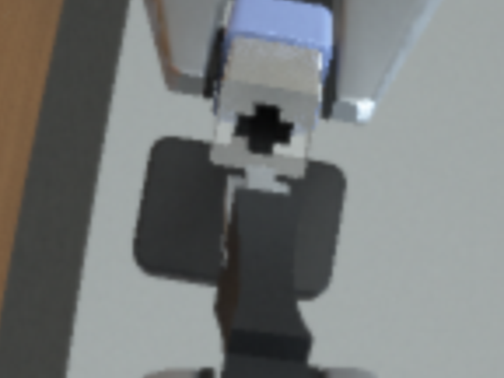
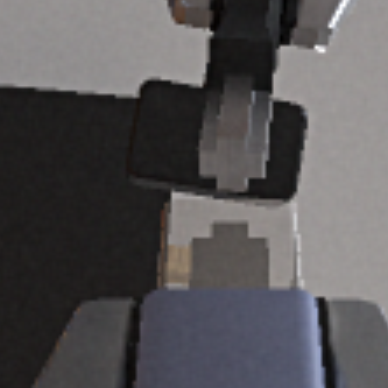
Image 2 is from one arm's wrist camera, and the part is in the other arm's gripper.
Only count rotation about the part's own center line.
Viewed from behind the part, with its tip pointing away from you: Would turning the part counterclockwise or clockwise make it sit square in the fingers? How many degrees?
counterclockwise, 10°
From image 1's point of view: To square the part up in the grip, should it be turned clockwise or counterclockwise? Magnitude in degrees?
counterclockwise, 10°
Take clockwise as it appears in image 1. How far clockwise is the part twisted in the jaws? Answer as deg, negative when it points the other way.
10
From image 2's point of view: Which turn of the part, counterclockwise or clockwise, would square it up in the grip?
clockwise
